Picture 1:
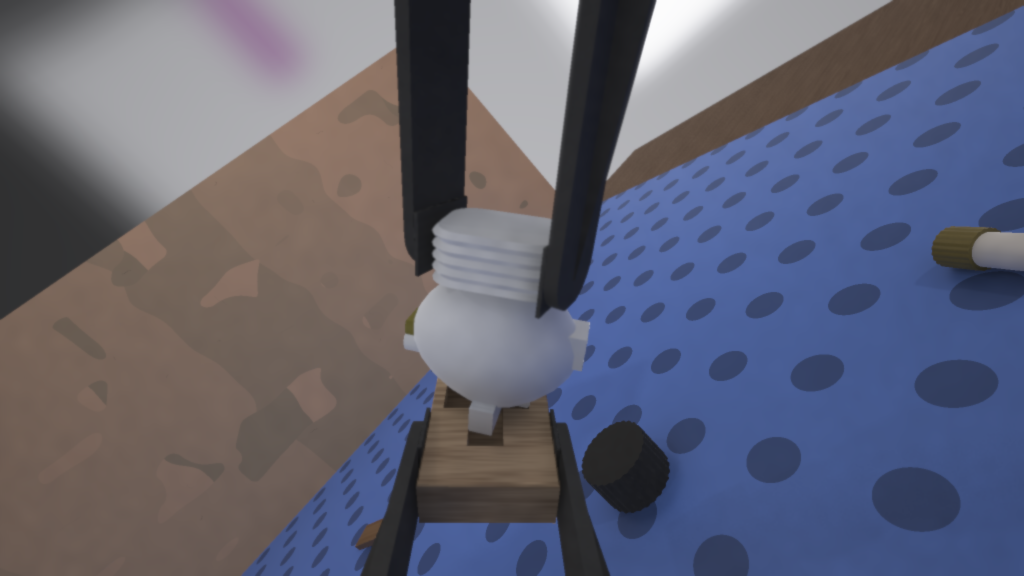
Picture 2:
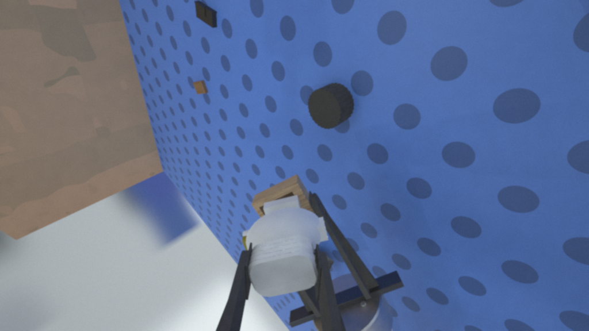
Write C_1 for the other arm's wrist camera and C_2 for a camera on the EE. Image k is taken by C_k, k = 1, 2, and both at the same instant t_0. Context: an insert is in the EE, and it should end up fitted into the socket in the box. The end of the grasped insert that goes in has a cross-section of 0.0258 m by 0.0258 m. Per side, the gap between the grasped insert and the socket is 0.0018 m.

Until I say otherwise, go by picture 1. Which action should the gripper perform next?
Tilt the insert's rear end 2° to the left, pivoting on its tip. Roll it 14° anticlockwise, as seen from its rear end. Move the insert 1.3 mm to the left and 1.6 mm toward the viewer. Then guide it straight in.
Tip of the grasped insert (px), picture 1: (490, 407)
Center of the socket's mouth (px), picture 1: (486, 412)
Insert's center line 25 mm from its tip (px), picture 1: (494, 346)
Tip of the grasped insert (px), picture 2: (285, 212)
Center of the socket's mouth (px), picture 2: (284, 214)
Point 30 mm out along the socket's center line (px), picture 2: (282, 238)
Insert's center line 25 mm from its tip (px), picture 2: (284, 231)
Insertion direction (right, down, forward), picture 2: [0.02, -0.37, 0.93]
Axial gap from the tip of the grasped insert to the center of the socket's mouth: 0.7 mm
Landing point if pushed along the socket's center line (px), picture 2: (285, 211)
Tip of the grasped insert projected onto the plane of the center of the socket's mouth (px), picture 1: (490, 409)
